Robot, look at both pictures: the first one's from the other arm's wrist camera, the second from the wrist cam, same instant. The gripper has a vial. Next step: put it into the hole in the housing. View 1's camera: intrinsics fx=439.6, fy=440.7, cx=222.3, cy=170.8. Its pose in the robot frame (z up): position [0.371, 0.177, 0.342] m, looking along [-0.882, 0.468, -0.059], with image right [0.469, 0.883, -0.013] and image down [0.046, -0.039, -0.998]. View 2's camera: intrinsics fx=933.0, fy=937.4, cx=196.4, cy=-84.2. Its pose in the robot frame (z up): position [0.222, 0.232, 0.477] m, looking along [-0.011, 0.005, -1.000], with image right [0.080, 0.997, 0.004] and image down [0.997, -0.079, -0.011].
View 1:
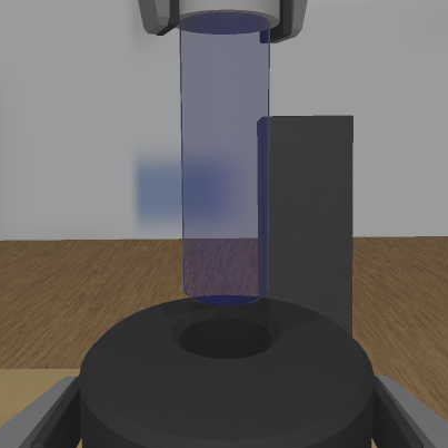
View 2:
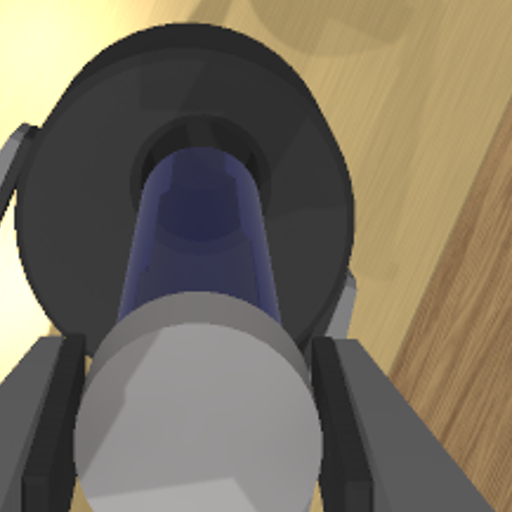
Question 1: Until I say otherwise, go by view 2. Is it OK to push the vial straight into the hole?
Yes. It's lined up and straight, so guide it straight in.
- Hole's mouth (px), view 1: (225, 330)
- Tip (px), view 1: (225, 290)
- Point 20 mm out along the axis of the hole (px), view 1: (225, 255)
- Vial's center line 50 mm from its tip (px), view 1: (225, 93)
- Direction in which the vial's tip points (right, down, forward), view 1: [0.00, 0.99, 0.11]
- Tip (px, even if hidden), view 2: (200, 203)
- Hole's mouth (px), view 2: (200, 185)
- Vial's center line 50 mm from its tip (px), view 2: (199, 334)
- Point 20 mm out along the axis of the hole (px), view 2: (200, 222)
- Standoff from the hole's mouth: 10.6 mm
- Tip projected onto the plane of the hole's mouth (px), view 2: (200, 185)
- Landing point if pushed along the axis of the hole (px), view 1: (225, 330)
